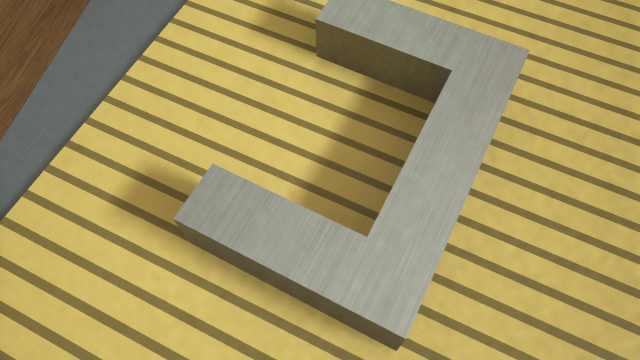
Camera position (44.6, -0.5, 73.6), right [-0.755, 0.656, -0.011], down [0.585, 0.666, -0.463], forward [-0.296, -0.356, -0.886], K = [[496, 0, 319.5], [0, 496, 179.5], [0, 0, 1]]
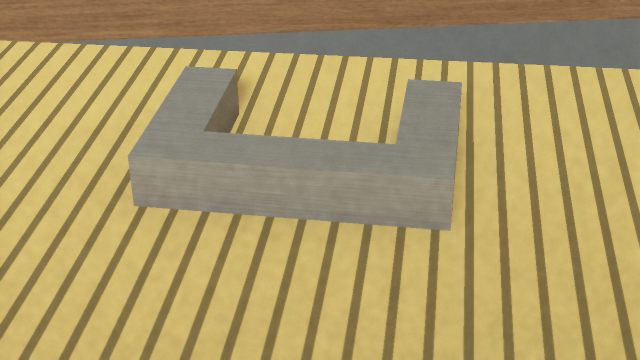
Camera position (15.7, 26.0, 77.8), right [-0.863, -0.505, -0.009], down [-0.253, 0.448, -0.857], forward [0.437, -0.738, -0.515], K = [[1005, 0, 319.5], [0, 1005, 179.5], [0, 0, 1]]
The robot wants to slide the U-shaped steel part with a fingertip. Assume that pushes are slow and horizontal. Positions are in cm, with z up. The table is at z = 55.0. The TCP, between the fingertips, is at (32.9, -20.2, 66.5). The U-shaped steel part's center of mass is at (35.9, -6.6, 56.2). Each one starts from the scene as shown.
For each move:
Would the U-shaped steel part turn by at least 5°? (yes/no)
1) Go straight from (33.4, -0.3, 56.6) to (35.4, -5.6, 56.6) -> no
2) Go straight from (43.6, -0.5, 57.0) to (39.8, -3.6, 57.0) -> no
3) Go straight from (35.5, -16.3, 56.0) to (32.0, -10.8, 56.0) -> yes
